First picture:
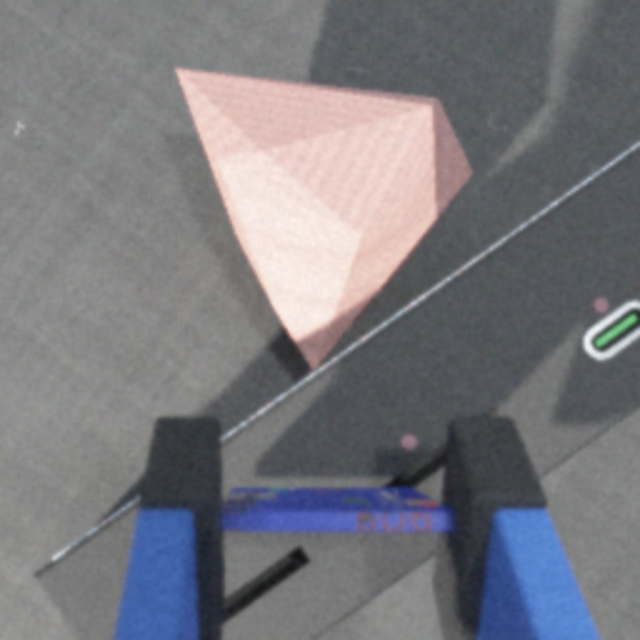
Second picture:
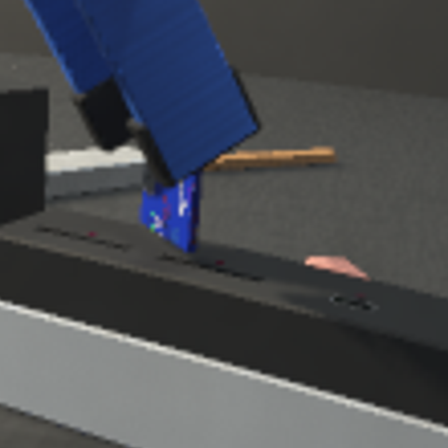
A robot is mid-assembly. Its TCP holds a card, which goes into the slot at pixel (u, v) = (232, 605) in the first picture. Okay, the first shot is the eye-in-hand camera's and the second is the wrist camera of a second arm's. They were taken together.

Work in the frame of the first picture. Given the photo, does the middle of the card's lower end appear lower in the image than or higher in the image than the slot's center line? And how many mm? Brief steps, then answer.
Leading end at [322, 495], slot at [232, 605]
Gap along the axis ≈ 3.0 mm
Pushed straight in, it lands at [321, 493]
Its miss has a component of 112.4 px toward the top of the picture
Scale that way ≈ 7.41 px/mm
Offset = 112.4 / 7.41 = 15.2 mm
=> higher, 15.2 mm
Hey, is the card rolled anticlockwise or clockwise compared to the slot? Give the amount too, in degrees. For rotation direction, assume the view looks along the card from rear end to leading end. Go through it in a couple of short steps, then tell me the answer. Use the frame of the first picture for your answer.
Across its leading end, its midline runs from [233, 495] to [412, 495]
Matched to the slot, that would run from [249, 547] to [395, 443]
So it's rolled about 35° clockwise
=> clockwise, 35 deg
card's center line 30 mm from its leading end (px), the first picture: [335, 519]
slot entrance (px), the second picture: [82, 238]
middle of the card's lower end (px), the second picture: [167, 236]
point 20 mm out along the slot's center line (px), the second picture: [86, 151]
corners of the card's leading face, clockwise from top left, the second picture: [140, 222], [148, 221], [196, 252], [187, 253]
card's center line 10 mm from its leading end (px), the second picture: [170, 192]
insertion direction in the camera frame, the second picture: [-0.03, 0.92, 0.40]
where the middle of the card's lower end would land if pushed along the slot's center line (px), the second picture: [166, 249]
